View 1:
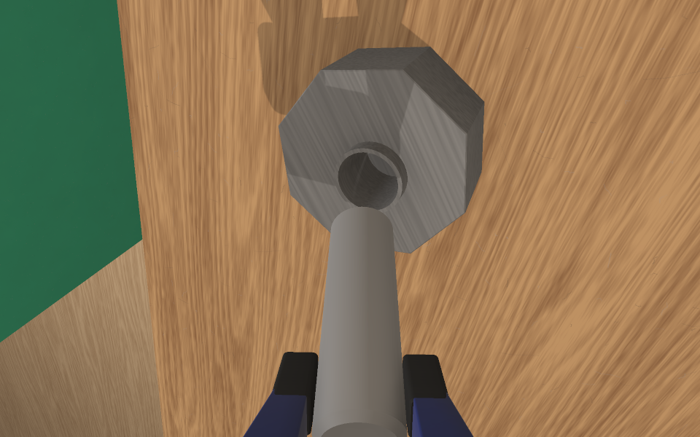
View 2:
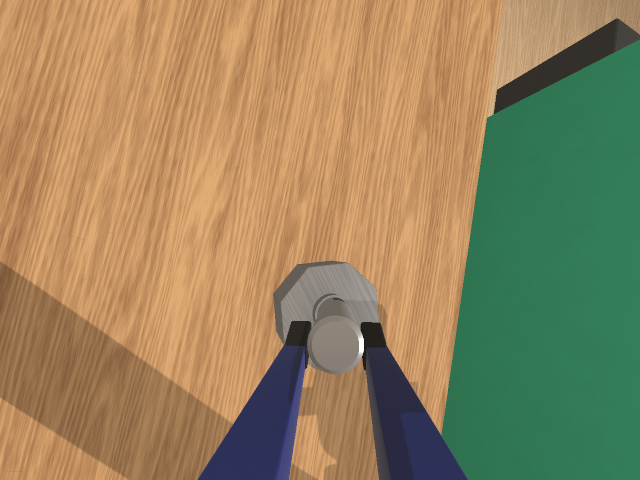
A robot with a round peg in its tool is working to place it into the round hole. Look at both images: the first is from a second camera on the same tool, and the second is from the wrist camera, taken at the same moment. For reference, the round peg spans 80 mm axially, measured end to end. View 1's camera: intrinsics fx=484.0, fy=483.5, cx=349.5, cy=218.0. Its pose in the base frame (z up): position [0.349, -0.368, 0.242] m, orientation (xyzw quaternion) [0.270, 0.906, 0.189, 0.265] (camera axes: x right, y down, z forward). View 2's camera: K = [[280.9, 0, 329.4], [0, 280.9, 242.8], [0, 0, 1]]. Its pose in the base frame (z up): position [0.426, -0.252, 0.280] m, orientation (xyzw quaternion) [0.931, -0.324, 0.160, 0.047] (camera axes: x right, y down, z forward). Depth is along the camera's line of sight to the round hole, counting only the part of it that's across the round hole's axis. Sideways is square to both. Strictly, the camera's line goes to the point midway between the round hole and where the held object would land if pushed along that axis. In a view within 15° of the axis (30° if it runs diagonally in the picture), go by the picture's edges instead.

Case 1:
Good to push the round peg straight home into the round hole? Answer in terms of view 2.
Not yet. Tilt the round peg's rear end 20 degrees right and 6 degrees toward the bottom of the picture, pivoting on its tip. Shift the round peg 7.7 mm right and 4.7 mm toward the bottom of the picture. Then slide it straight in.

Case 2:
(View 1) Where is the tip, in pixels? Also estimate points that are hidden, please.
[361, 228]

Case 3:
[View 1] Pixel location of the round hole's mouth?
[367, 182]

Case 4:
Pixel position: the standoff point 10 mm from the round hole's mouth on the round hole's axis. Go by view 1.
[358, 193]

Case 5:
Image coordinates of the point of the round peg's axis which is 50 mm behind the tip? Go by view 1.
[360, 339]

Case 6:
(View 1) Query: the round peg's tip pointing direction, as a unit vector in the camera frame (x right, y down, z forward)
[0.03, -0.60, 0.80]

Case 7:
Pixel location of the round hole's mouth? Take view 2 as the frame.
[333, 314]

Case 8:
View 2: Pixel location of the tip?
[335, 316]

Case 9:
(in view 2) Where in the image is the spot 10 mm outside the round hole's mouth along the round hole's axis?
[338, 317]

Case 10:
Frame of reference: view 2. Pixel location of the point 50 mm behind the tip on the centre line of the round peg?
[335, 331]

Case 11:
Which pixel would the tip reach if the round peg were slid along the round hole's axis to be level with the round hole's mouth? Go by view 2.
[323, 308]

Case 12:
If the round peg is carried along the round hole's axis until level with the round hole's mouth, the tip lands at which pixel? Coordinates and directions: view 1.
[385, 195]
